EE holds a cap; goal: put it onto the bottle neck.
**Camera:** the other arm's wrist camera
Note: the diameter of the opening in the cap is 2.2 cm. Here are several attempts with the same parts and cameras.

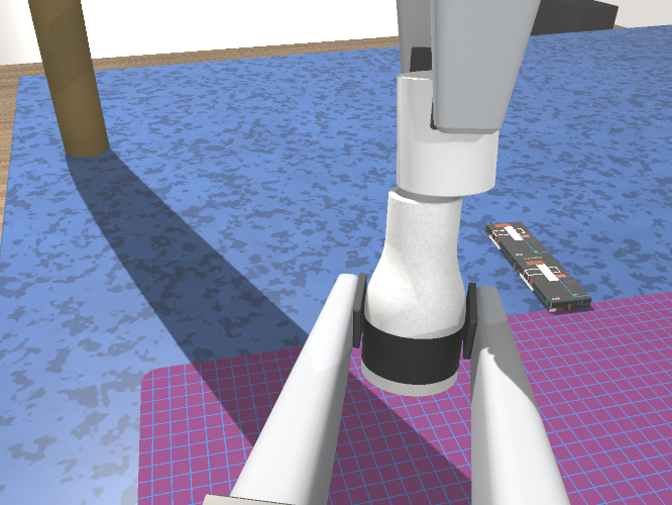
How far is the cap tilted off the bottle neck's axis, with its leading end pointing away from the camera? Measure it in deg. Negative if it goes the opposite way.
1

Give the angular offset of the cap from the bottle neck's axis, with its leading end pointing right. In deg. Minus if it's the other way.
4

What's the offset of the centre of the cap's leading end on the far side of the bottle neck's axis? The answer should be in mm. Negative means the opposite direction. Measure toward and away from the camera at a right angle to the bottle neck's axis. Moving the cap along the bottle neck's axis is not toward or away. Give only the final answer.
2.2
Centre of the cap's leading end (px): [445, 183]

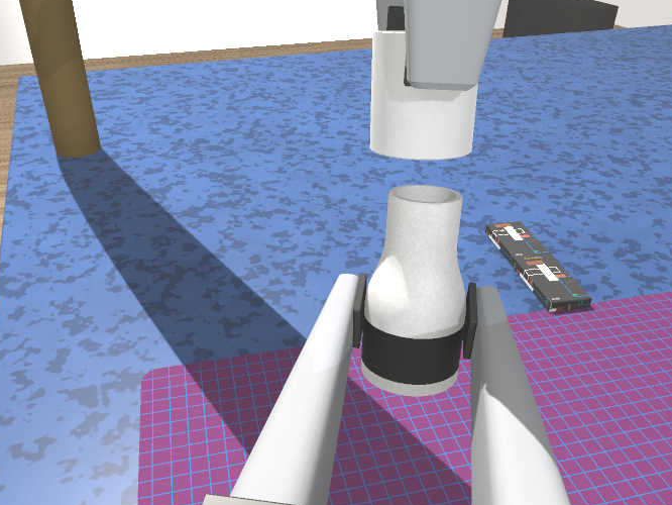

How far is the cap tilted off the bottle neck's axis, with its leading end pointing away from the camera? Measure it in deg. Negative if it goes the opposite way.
1

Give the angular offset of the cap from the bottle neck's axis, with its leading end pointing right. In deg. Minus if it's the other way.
2

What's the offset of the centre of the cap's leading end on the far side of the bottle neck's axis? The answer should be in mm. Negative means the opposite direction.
-1.9
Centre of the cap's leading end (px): [420, 149]
